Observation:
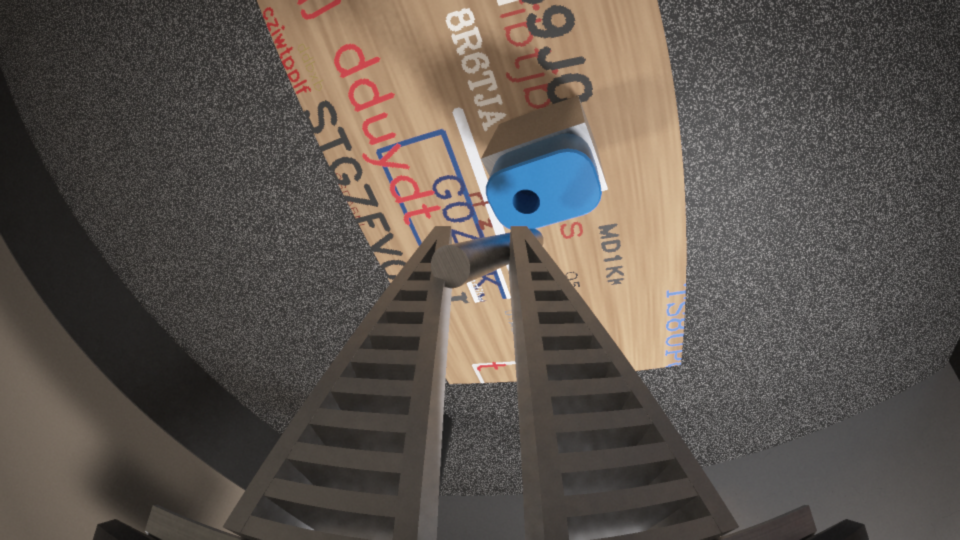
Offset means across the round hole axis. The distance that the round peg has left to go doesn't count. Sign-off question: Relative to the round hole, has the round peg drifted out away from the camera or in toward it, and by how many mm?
Out away from the camera, 3 mm

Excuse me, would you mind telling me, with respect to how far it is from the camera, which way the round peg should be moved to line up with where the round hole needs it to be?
Nearer the camera

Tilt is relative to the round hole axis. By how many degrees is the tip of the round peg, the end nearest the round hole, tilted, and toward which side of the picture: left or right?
14° to the right

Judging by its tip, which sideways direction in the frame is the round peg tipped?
Right

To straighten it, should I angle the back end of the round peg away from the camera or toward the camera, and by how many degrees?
Away from the camera, 26 degrees

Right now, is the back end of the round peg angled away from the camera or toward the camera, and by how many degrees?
Toward the camera, 26 degrees

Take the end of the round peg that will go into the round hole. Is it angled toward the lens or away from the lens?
Away from the lens

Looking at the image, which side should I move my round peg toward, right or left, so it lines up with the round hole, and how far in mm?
Left, 5 mm

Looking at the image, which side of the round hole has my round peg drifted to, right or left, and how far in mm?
Right, 5 mm

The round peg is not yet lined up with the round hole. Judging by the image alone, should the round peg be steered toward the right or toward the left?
Toward the left
